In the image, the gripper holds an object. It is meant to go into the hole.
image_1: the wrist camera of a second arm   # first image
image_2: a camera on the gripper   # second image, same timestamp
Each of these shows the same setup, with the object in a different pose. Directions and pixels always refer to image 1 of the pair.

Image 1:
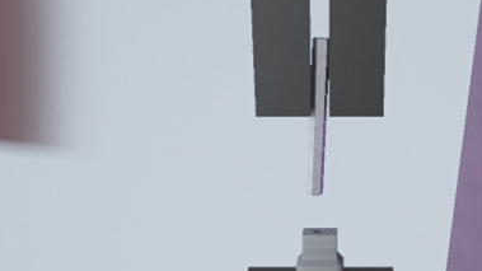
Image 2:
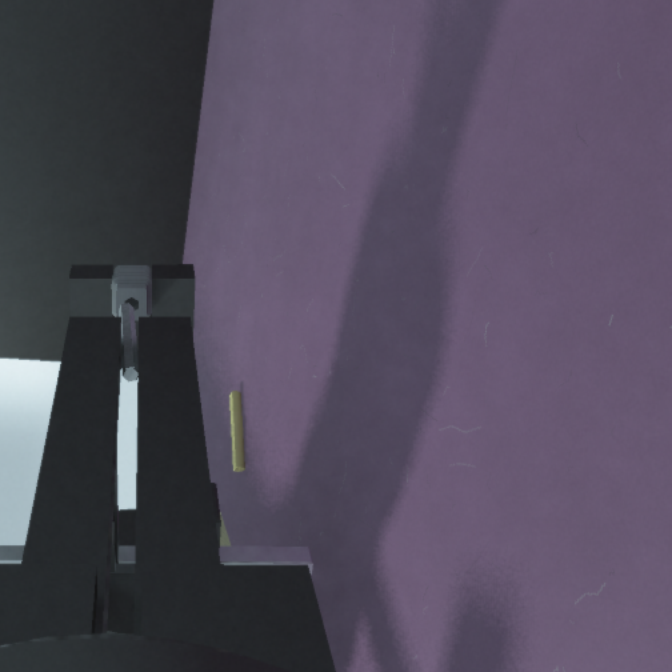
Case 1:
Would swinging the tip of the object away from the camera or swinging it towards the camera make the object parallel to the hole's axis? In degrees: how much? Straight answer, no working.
Towards, 8°

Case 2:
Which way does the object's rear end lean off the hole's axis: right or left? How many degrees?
Right, 3°

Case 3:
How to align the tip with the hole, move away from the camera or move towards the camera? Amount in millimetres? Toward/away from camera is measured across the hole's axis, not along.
Towards, 1.3 mm

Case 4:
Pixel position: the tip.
[314, 194]

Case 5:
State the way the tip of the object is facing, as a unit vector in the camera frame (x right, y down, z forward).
[-0.05, 0.92, 0.39]

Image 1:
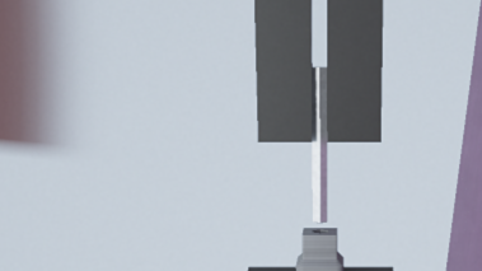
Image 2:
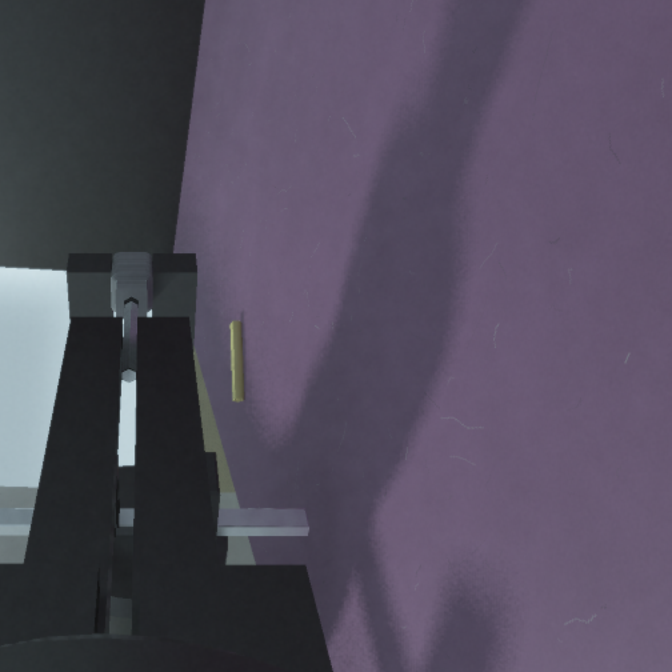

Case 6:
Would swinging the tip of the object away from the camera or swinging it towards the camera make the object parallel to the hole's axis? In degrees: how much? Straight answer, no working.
0°

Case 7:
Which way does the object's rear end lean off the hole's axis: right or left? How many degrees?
0°

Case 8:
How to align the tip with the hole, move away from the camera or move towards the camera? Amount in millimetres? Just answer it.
0.0 mm

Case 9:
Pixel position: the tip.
[320, 221]

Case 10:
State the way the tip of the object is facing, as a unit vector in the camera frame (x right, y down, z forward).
[0.00, 0.97, 0.26]

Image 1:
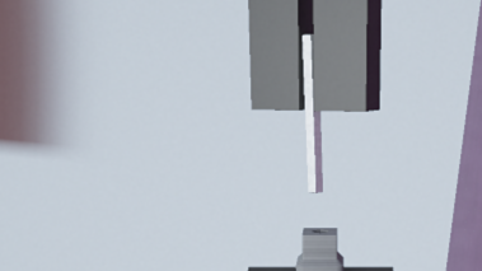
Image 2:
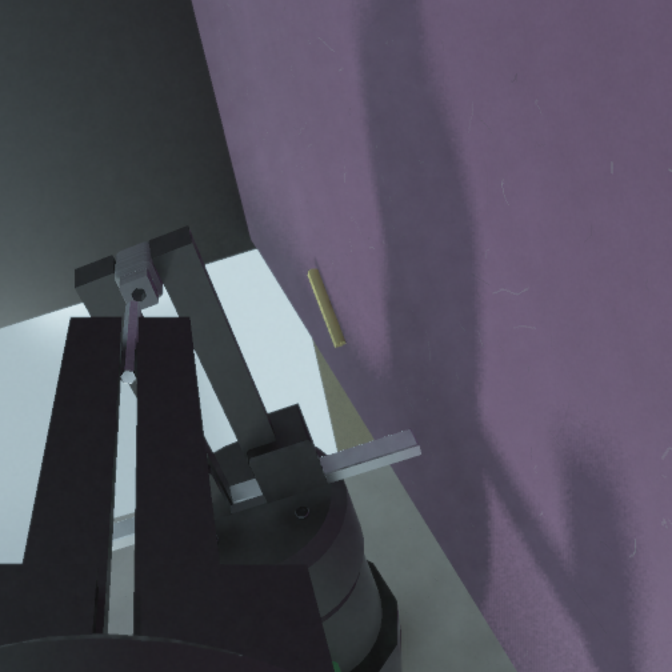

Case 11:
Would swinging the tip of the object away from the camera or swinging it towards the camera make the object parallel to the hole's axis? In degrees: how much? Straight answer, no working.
Towards, 1°

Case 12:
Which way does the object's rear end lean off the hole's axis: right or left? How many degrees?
Left, 2°

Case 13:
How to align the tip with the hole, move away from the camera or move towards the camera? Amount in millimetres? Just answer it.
Towards, 1.3 mm

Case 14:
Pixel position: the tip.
[315, 192]

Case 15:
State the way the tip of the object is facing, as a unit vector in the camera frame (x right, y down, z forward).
[0.03, 0.96, 0.27]
